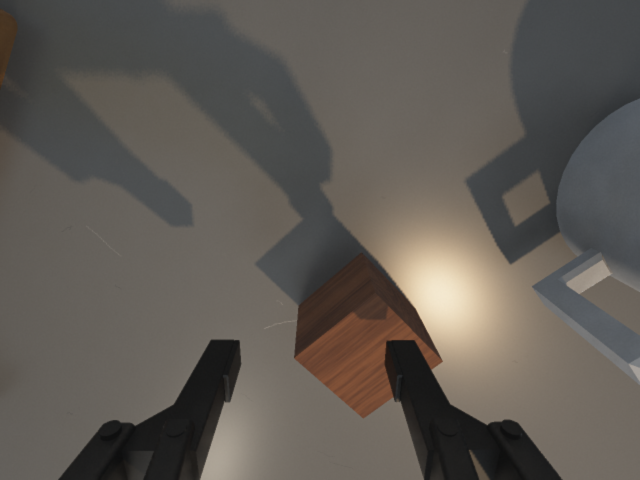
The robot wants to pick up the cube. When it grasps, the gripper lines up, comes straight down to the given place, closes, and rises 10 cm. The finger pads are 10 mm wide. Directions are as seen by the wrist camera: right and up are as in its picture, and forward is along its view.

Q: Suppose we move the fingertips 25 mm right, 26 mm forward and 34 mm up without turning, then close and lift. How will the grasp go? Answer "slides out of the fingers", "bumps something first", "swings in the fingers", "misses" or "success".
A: misses
